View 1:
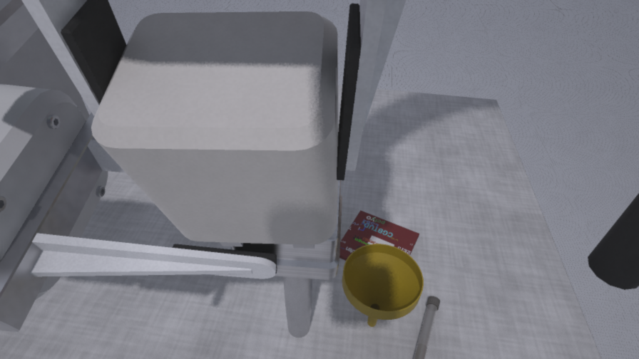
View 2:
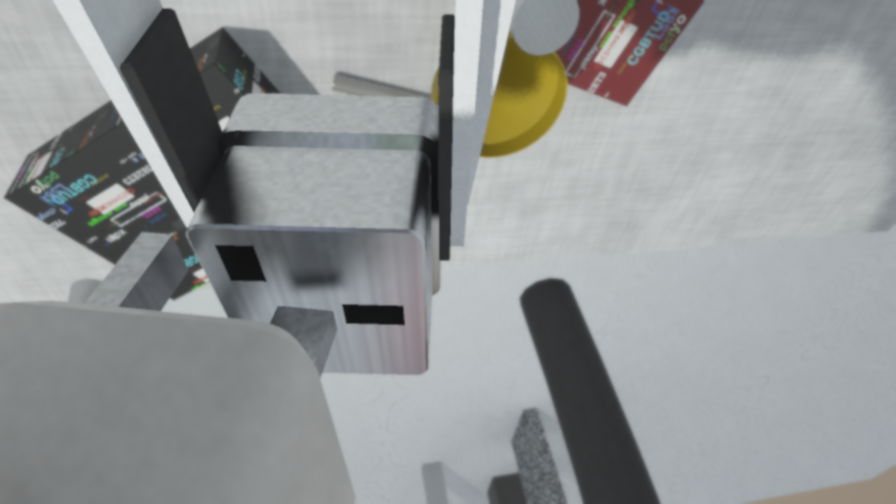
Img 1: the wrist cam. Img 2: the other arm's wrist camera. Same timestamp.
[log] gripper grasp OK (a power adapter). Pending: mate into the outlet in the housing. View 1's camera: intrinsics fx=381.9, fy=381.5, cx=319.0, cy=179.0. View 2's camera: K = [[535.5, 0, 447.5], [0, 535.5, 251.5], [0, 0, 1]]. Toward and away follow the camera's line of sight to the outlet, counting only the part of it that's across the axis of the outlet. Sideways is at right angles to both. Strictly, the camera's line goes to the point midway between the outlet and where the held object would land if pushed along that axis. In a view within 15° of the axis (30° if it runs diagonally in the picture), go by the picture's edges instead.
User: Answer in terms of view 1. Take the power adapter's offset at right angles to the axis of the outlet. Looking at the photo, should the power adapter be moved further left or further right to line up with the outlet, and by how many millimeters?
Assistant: Further right, 5 mm
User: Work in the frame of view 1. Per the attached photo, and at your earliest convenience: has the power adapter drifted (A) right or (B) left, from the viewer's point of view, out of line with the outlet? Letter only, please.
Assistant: B
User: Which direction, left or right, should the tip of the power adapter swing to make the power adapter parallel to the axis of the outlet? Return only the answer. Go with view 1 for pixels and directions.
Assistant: Left
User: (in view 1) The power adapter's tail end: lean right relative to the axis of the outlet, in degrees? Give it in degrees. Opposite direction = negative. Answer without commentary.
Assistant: -5
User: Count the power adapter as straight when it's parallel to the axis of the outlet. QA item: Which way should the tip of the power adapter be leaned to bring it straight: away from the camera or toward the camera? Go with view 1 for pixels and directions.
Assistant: The tip should be leaned 5° toward the camera.
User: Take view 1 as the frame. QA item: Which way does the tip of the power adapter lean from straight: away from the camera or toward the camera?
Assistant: The tip leans 5° away from the camera.
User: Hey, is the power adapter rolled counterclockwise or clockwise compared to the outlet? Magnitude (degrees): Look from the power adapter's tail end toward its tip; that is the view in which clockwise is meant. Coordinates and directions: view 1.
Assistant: Counterclockwise, 1°
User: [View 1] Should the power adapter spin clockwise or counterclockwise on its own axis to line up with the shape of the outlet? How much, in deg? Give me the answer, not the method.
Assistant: Clockwise, 1°
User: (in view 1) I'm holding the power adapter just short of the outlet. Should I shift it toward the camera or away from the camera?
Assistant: I should shift it away from the camera.
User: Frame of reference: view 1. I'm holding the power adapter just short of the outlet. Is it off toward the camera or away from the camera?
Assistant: It's off toward the camera.
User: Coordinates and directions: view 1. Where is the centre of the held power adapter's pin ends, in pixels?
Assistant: [272, 213]
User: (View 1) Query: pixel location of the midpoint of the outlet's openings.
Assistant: [286, 196]
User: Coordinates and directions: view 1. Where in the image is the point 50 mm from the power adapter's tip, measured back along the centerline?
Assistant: [235, 109]
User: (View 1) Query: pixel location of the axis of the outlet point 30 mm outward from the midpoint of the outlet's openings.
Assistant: [281, 135]
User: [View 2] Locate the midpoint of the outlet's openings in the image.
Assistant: [324, 313]
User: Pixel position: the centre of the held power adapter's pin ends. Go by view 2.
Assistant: [258, 310]
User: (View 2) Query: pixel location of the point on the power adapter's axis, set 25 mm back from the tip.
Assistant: [172, 483]
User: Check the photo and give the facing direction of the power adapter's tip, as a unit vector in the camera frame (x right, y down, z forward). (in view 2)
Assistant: [0.12, -0.69, 0.72]
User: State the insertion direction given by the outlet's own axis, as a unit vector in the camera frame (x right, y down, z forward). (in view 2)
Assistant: [0.02, -0.74, 0.68]
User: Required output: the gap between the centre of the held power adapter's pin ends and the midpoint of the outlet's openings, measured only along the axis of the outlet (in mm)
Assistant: 2 mm
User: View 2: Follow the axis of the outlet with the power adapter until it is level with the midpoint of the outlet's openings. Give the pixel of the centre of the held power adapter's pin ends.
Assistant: [262, 298]
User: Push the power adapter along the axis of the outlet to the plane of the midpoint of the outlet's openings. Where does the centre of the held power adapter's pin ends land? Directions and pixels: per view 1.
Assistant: [273, 217]
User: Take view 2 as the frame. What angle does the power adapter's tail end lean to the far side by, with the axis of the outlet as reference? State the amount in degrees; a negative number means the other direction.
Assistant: -2
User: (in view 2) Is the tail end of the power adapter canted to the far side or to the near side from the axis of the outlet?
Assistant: Near side
